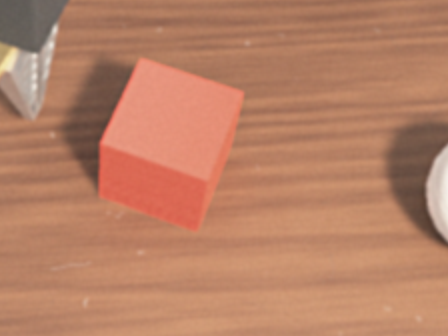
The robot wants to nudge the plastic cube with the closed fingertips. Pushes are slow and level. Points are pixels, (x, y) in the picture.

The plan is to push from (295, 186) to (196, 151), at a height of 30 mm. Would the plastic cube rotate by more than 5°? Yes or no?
No
